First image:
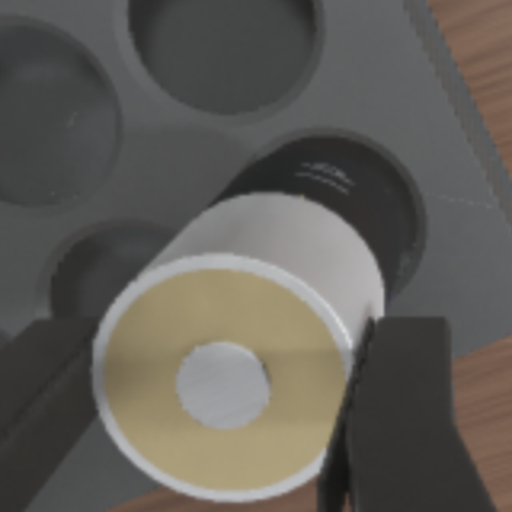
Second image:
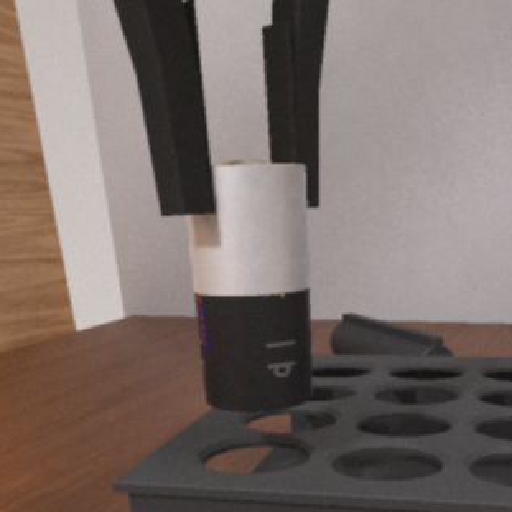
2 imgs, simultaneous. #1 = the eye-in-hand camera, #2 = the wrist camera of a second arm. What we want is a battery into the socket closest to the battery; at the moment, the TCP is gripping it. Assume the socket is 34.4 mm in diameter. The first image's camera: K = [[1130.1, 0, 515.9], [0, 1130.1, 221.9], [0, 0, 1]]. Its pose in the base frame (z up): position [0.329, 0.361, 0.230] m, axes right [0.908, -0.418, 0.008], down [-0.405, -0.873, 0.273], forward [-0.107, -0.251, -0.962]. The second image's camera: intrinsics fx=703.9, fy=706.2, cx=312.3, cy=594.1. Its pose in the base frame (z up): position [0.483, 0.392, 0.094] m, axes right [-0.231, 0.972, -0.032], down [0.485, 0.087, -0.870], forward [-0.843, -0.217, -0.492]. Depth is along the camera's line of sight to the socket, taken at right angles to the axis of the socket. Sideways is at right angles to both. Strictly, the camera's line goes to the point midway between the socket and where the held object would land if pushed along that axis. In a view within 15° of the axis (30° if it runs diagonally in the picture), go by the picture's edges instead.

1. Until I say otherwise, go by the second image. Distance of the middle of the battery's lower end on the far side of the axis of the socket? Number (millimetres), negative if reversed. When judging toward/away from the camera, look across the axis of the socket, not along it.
-1.5
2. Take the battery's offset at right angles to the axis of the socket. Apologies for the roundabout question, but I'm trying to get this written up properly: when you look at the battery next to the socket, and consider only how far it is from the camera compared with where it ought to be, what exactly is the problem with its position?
It's too close to the camera
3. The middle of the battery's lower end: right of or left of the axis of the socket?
Right
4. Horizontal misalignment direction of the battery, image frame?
right
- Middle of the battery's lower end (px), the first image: (308, 240)
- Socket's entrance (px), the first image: (326, 225)
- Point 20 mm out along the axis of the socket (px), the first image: (309, 257)
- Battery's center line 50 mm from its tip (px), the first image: (244, 349)
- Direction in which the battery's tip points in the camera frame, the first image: [-0.01, -0.27, 0.96]
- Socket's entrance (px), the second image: (257, 453)
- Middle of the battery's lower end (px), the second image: (259, 398)
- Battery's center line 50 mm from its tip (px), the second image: (246, 213)
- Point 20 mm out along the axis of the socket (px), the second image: (252, 390)
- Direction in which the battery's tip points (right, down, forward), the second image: [0.03, 0.87, 0.49]
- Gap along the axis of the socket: 17.7 mm
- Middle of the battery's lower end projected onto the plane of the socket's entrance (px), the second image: (263, 454)
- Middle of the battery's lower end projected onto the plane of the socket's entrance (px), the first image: (324, 213)
